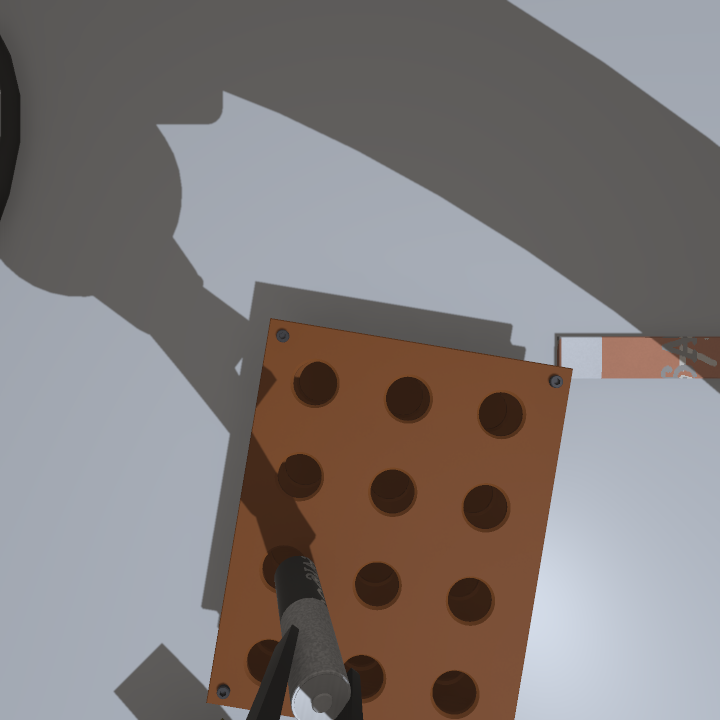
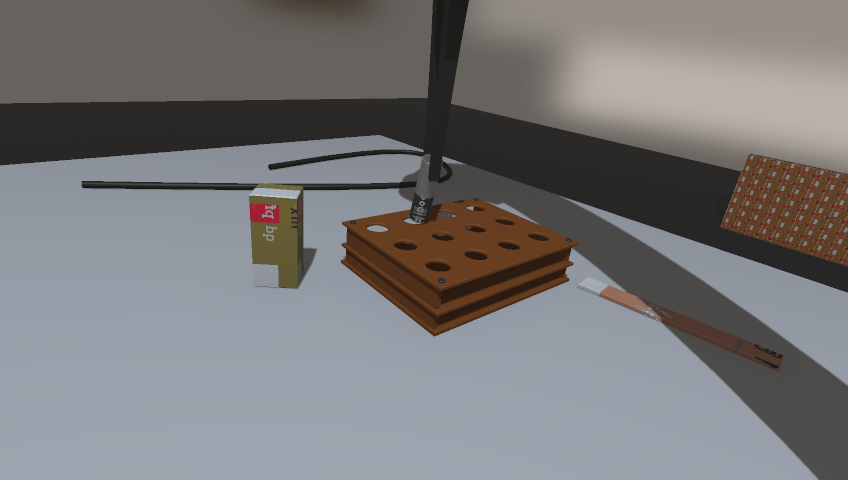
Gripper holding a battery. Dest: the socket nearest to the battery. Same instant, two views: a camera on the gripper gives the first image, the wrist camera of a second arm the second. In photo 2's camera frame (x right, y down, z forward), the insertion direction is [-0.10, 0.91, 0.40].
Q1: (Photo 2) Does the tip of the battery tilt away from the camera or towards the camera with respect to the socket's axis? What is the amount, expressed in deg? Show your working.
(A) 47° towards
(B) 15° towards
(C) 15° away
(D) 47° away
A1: If it were straight, the battery would be seen about 69° from end-on
It's seen about 54° from end-on
Its rear end leans 69 - 54 = 15° towards the camera, so its tip points away from the camera
Answer: C
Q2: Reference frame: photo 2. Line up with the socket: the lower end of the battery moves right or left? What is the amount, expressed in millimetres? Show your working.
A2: Tip at (418, 217), socket at (414, 219)
Gap along the axis ≈ 3.2 mm
Pushed straight in, it lands at (418, 221)
Its miss has a component of 4.5 px right
Scale that way ≈ 1.35 px/mm
Offset = 4.5 / 1.35 = 3.3 mm
Answer: 3.3 mm left
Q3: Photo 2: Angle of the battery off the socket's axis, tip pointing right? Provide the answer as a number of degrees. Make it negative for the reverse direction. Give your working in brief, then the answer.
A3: Tip at (418, 217)
30 mm back along its center line: (427, 183)
If it were straight, that would be at (422, 178)
The difference has a component of 4.6 px right
At about 1.42 px/mm, that's 4.6 / 1.42 = 3.2 mm
Its rear end leans asin(3.2 / 30) = 6° that way, so its tip points left
Answer: -6
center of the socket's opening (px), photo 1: (283, 569)
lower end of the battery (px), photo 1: (295, 574)
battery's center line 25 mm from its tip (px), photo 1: (306, 625)
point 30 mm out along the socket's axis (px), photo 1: (266, 618)
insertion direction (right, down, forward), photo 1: [0.00, 0.00, 1.00]
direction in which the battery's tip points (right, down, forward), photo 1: [-0.25, -0.14, 0.96]
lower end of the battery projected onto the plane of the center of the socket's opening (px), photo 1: (296, 570)
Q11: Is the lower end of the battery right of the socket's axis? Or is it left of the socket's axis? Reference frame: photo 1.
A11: right
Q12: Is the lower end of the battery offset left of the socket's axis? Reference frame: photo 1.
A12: no
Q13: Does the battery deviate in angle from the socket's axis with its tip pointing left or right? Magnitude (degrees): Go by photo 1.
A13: 16° left
